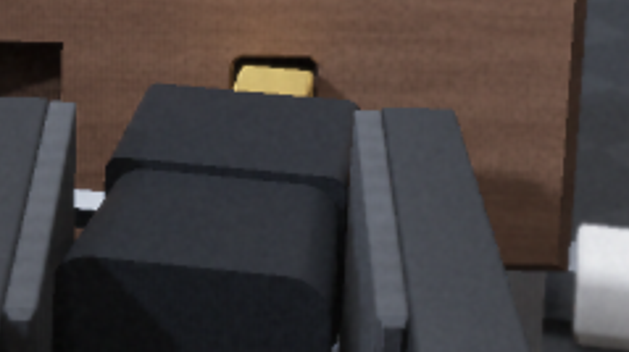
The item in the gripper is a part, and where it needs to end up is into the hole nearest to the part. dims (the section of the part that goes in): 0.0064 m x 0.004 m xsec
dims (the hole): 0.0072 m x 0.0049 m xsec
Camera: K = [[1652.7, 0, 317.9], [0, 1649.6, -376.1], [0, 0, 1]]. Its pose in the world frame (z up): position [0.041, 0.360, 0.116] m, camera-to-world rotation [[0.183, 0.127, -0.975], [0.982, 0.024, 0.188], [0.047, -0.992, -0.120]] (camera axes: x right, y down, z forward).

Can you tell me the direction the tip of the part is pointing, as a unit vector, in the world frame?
[-0.96, 0.29, 0.01]
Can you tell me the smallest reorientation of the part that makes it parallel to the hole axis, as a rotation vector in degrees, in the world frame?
[0, 0, 9]
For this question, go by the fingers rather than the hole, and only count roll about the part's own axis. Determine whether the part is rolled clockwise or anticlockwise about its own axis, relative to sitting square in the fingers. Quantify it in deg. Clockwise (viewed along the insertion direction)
0°
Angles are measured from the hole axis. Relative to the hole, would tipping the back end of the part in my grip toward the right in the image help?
Yes
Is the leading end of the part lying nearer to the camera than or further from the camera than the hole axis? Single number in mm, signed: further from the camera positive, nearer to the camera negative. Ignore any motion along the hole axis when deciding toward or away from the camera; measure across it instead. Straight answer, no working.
0.1
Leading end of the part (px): [277, 89]
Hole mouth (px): [275, 85]
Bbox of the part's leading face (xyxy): [239, 64, 315, 115]
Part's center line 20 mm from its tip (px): [240, 197]
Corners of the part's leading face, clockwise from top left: [241, 64], [315, 70], [313, 115], [239, 108]
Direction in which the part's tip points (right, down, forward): [0.11, -0.12, 0.99]
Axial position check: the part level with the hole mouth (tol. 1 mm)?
Yes
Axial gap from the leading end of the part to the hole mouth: 0.6 mm
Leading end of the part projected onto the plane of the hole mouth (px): [276, 86]
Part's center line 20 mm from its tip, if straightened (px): [282, 199]
